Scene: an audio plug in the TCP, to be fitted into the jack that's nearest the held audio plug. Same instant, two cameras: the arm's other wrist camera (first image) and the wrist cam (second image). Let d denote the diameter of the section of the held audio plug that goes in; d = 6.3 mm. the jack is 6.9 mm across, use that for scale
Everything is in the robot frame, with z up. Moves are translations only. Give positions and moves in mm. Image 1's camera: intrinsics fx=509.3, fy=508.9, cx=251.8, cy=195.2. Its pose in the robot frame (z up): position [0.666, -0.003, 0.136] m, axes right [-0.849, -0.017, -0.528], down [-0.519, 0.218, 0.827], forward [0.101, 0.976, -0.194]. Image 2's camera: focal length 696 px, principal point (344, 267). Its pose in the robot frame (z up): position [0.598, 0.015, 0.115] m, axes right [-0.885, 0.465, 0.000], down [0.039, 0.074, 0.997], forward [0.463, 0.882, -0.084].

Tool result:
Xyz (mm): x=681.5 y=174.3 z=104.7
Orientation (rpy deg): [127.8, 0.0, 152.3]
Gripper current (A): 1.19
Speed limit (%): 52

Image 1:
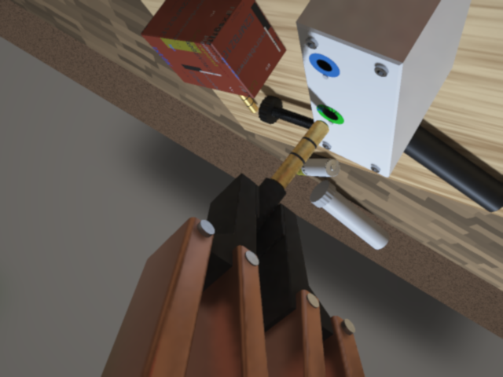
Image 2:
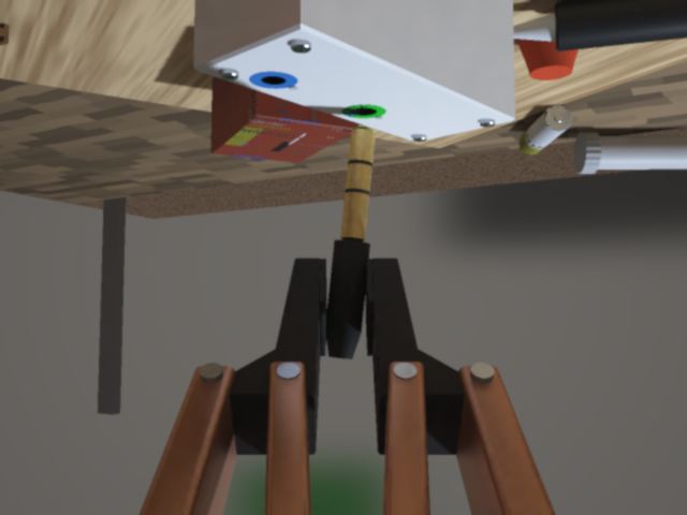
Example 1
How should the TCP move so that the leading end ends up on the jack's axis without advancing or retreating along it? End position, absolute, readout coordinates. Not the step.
x=681.4 y=174.2 z=104.7
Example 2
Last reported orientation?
[127.8, 0.0, 152.3]
